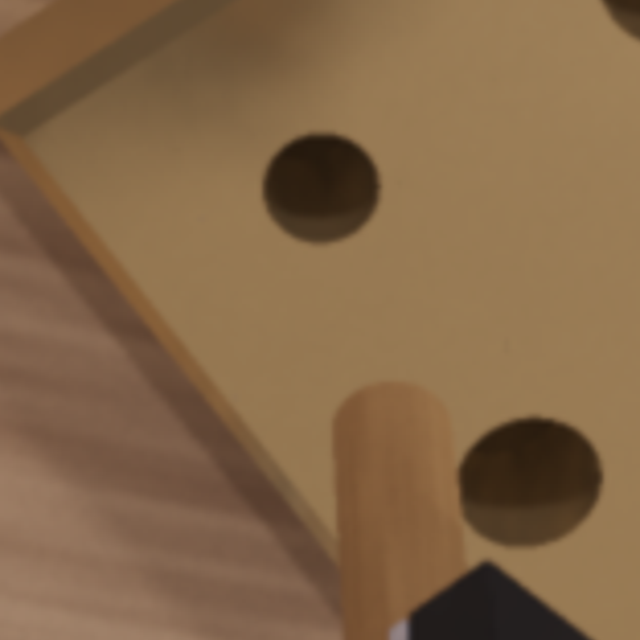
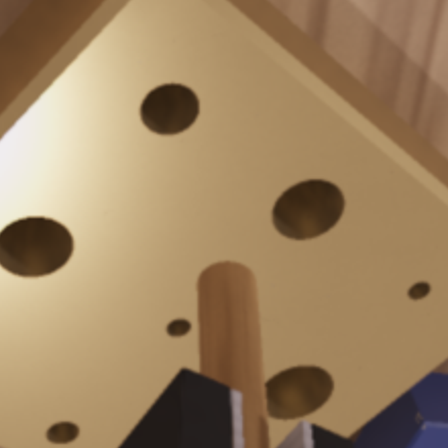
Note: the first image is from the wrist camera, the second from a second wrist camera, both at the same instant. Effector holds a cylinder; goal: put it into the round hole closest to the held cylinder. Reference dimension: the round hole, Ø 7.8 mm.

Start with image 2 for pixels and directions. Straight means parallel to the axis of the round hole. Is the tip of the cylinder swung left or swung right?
It's swung right.
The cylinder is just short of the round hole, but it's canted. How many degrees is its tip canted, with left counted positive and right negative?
-10°
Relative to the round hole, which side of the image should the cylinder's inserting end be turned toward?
Left
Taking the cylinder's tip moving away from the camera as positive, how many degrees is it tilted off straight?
4°
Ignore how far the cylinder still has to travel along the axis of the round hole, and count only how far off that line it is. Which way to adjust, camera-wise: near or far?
Near.
